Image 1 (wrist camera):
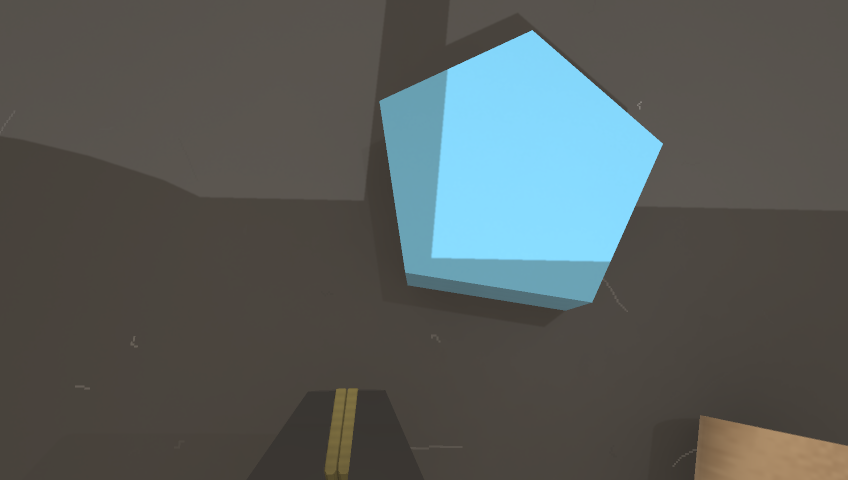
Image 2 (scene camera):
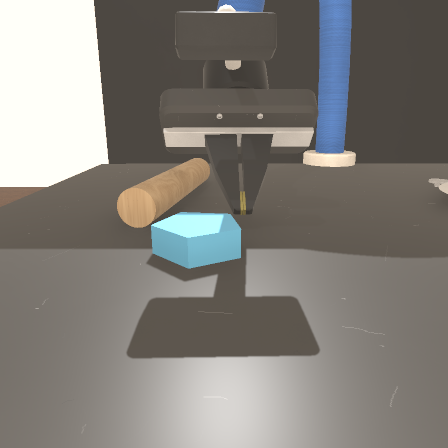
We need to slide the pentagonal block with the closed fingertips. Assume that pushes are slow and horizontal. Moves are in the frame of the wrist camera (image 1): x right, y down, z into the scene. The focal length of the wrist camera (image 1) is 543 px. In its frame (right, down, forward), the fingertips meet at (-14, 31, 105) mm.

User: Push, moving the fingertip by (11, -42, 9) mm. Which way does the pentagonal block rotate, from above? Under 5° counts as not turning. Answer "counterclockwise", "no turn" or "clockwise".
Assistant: clockwise
